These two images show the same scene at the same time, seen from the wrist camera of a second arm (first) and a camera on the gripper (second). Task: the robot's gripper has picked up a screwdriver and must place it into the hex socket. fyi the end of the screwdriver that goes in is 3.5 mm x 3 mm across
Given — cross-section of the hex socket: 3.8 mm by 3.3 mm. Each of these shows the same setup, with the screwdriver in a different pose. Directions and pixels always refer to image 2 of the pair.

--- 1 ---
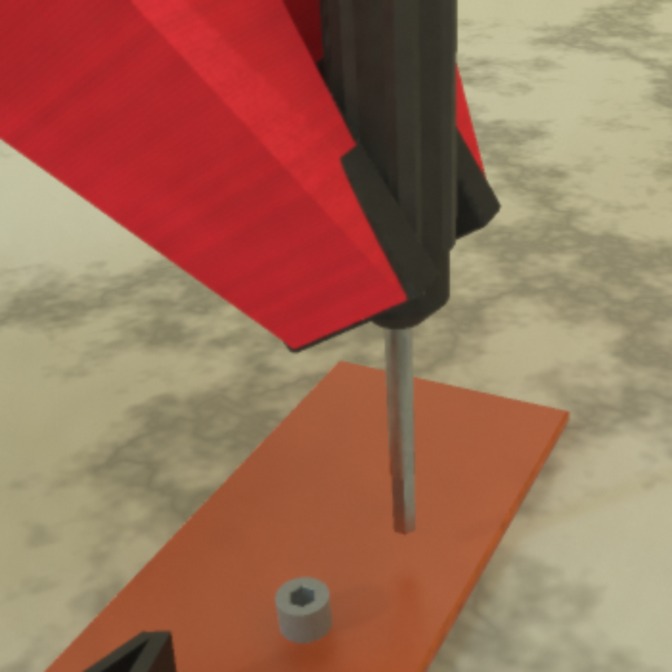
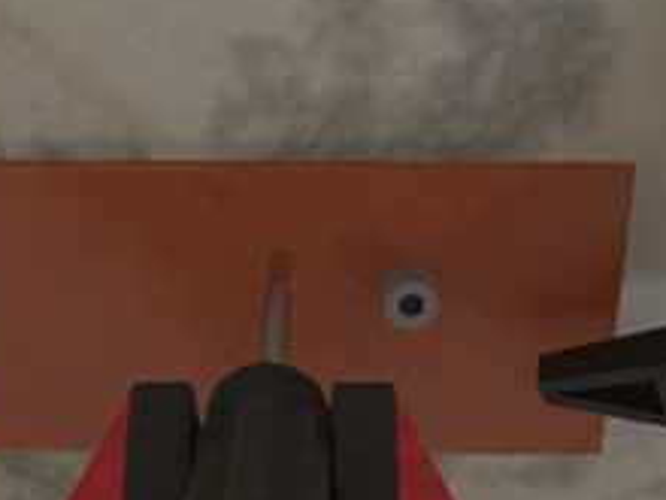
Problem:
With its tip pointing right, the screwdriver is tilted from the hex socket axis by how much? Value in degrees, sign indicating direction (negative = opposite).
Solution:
+1

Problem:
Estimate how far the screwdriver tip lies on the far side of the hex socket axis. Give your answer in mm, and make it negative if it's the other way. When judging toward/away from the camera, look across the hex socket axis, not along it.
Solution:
-8.0

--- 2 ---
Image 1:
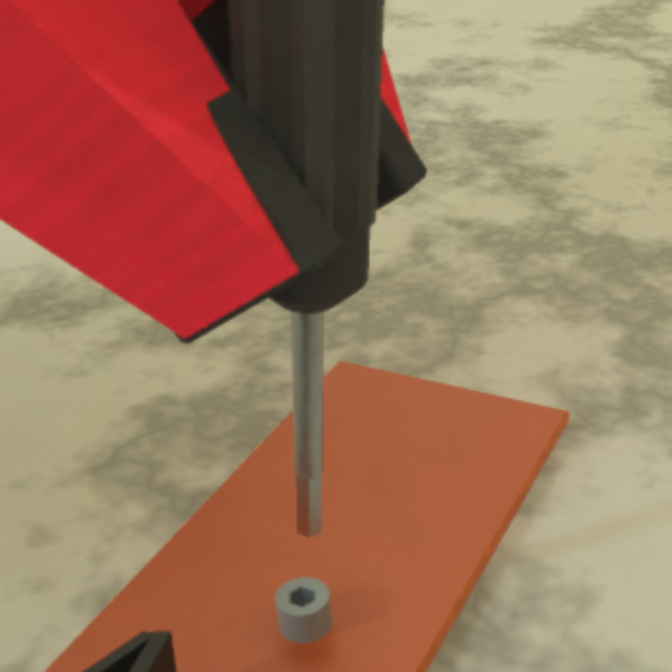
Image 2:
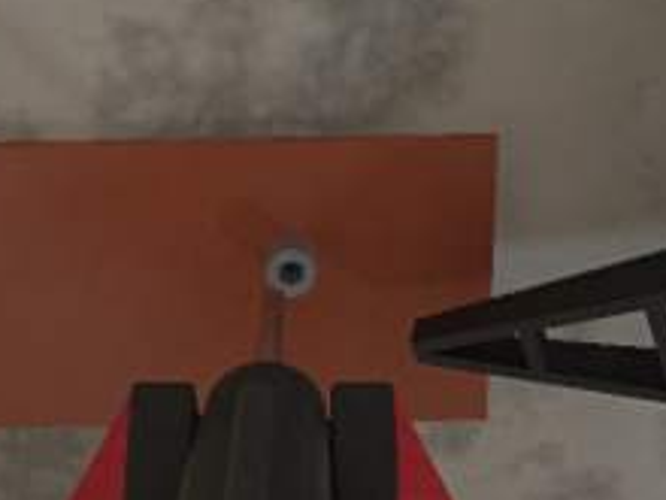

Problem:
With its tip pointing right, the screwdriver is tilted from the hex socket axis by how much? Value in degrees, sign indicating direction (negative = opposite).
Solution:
0

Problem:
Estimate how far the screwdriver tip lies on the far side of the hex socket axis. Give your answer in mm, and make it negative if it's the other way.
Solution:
-0.8

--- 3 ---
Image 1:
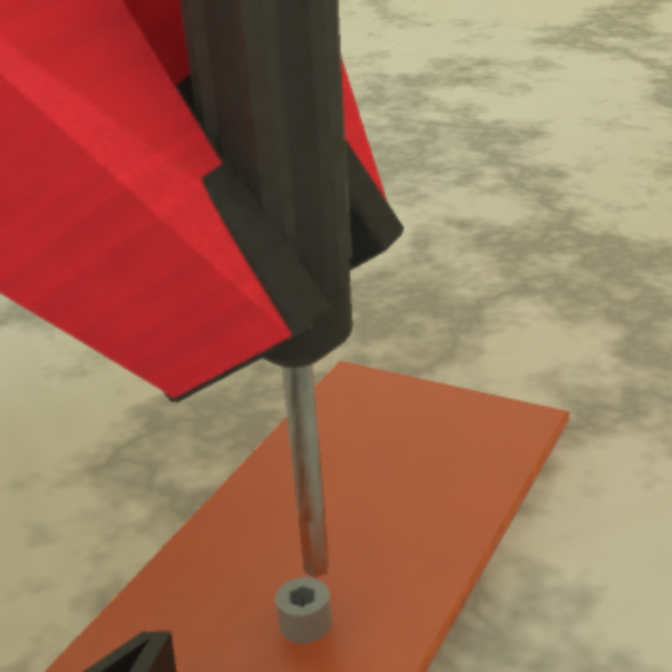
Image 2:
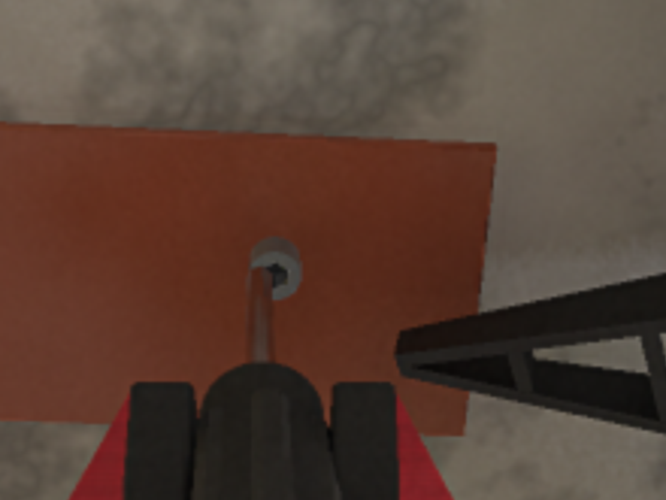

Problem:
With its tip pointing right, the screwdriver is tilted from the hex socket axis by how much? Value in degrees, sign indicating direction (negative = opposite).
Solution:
-1

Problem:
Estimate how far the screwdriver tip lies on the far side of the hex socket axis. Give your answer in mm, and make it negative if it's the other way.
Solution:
-1.4

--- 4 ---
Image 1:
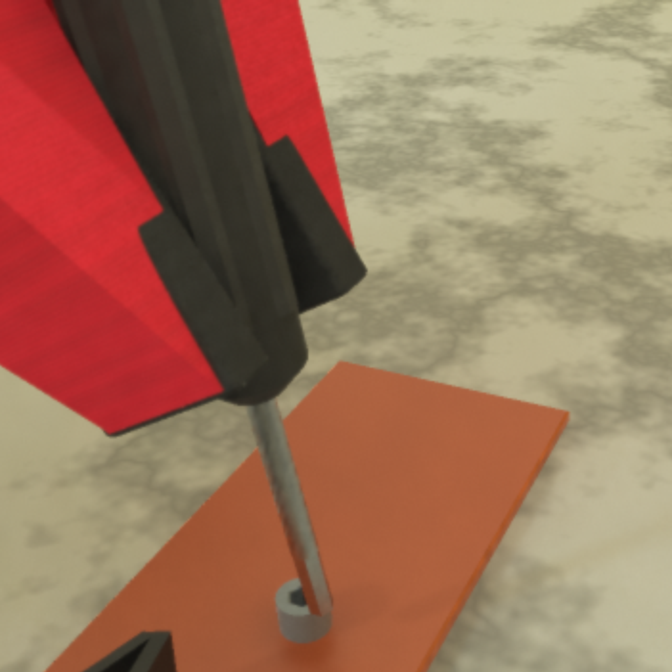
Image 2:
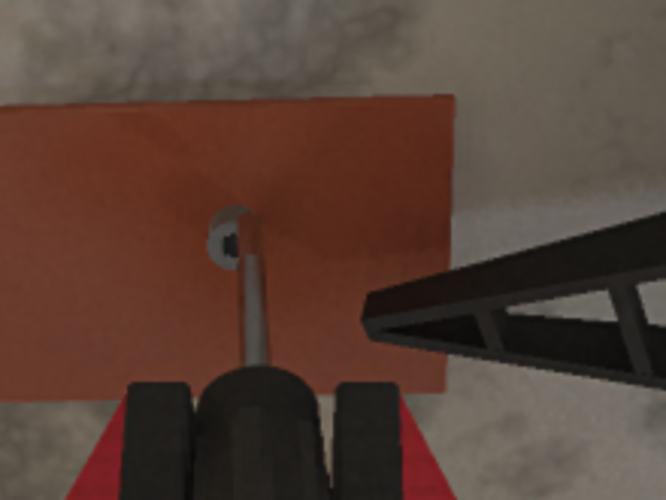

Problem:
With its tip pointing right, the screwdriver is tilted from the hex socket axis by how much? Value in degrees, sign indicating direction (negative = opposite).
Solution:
-4

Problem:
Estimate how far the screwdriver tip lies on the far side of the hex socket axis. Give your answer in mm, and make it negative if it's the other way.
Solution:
-4.5

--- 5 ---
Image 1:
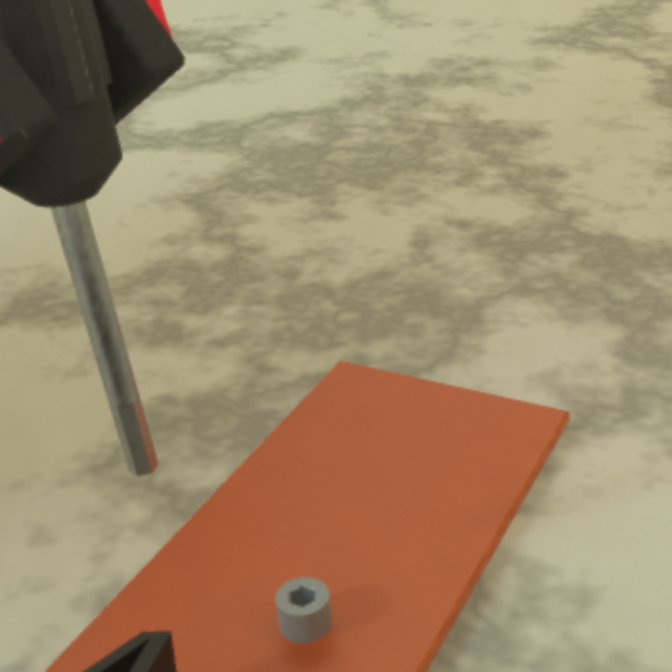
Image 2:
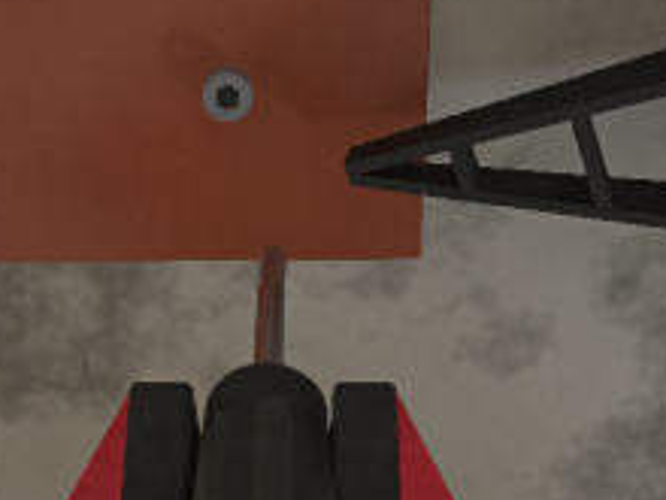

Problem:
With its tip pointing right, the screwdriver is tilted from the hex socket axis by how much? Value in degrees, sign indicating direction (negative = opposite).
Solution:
+1

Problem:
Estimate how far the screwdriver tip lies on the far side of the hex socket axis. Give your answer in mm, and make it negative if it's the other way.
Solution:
+15.1

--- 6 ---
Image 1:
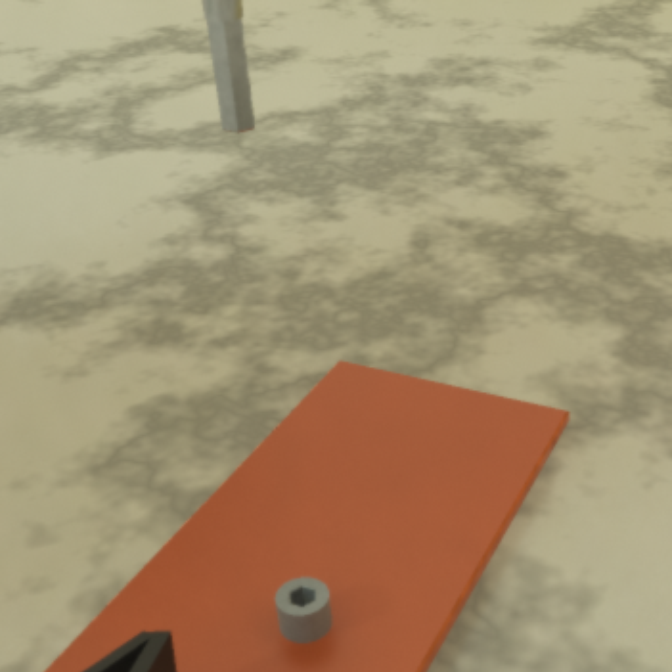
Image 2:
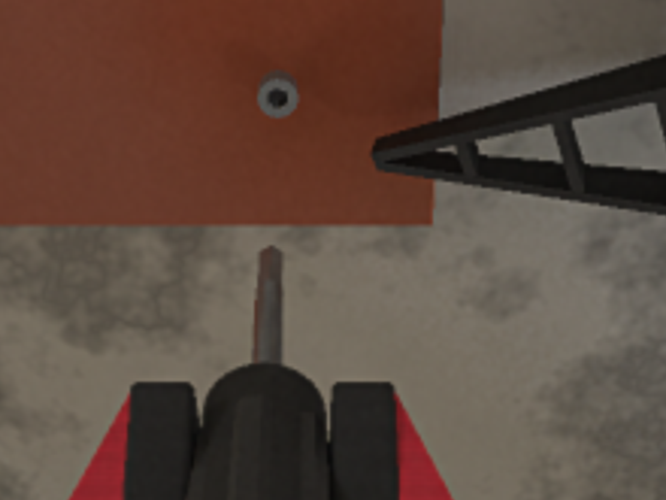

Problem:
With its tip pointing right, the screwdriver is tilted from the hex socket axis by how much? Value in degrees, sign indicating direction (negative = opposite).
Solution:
0

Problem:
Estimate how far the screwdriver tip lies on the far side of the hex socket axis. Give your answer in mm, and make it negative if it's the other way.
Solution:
0.0
